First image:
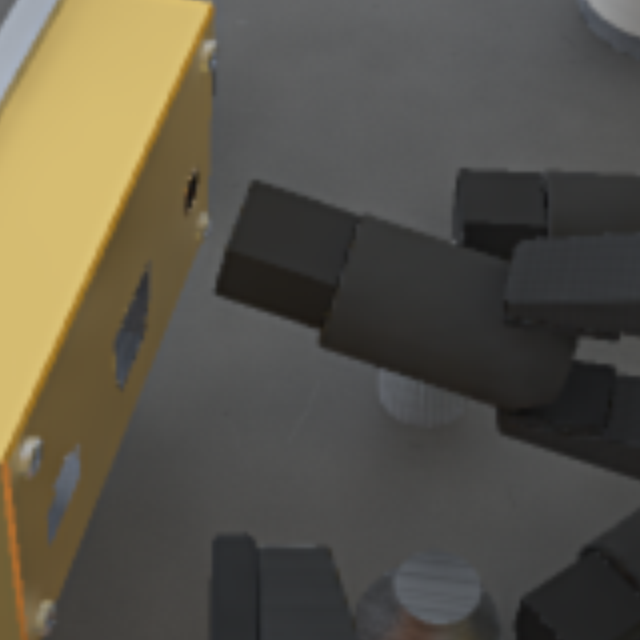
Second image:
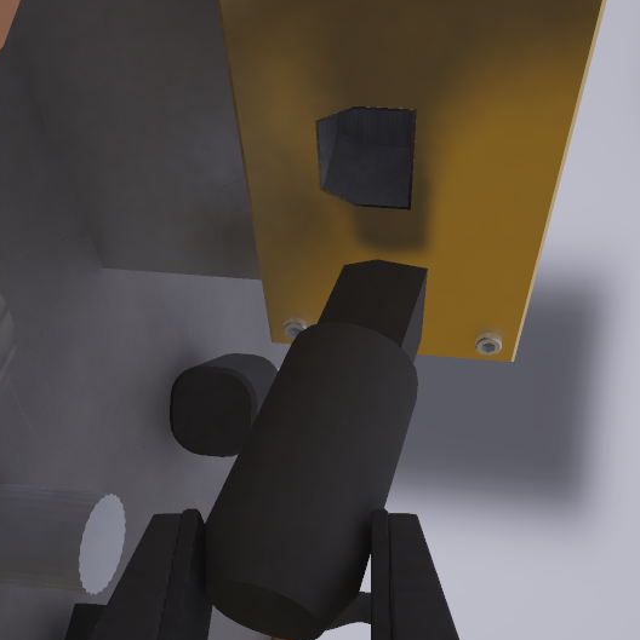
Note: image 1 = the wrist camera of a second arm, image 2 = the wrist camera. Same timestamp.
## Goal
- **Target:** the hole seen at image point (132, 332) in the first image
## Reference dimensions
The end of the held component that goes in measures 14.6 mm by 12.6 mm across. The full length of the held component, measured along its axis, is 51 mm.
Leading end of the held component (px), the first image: (230, 241)
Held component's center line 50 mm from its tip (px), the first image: (557, 353)
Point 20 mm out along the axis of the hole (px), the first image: (270, 363)
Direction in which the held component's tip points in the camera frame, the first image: [-0.94, -0.32, 0.06]
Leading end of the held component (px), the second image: (384, 297)
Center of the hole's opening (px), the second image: (365, 159)
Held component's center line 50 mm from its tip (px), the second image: (267, 600)
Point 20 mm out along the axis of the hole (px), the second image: (347, 248)
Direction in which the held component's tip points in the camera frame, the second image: [0.27, -0.75, 0.60]
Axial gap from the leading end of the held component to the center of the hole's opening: 9.4 mm
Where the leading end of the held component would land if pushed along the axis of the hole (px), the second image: (390, 257)
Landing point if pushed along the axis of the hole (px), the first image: (168, 227)

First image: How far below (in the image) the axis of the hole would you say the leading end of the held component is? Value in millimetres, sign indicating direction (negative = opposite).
-15.6

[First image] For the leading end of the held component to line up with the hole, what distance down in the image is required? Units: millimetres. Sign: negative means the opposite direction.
15.6

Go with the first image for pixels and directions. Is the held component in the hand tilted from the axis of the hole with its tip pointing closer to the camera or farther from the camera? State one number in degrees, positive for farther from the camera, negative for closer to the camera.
-7

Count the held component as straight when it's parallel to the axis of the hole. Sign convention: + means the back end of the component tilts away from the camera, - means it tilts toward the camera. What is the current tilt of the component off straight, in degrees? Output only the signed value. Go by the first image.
+7

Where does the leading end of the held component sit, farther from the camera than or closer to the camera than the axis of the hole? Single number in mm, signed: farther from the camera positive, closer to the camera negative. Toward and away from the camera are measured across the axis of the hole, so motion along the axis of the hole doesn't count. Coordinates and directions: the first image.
8.6

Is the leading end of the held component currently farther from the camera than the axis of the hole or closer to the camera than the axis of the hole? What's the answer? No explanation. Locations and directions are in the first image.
Farther

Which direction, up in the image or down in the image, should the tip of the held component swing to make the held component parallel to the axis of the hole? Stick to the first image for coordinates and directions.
Down

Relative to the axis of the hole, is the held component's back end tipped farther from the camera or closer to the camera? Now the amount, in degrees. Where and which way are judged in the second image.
Farther, 1°
